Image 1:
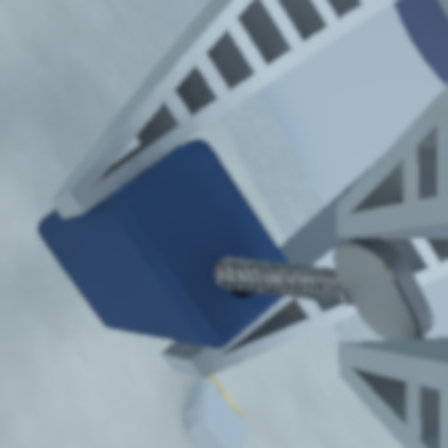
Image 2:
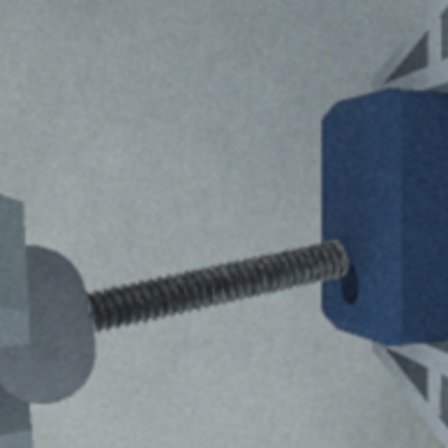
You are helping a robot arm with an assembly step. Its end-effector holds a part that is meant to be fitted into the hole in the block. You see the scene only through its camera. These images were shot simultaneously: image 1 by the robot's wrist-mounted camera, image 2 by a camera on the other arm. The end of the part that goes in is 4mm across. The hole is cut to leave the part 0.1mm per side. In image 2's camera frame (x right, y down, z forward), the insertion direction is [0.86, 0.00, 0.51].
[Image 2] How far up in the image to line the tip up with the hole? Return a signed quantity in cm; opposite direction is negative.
-0.28
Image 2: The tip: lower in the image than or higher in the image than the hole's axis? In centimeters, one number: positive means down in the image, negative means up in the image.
-0.28
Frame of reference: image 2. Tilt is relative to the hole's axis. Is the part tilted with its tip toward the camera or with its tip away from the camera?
It's tilted 4° with its tip away from the camera.
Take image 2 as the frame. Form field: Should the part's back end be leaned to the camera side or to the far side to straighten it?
The back end should be leaned 4° to the far side.
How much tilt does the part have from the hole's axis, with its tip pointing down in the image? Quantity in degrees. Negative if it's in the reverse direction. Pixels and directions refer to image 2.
-9
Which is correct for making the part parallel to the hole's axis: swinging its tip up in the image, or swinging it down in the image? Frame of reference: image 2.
down
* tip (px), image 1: x=226, y=272
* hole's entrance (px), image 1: x=242, y=282
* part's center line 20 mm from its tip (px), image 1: x=317, y=283
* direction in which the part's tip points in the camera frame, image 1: [-0.67, -0.06, 0.74]
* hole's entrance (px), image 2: x=349, y=284
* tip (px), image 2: x=339, y=257
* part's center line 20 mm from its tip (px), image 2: x=154, y=298
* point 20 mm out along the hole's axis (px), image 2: x=154, y=293
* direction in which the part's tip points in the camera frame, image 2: [0.80, -0.16, 0.58]
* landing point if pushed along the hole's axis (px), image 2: x=343, y=257
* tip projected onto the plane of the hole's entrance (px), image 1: x=224, y=272
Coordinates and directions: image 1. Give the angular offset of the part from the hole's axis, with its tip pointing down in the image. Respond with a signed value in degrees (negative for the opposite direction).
-4
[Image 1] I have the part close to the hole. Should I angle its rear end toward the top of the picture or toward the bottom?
Top
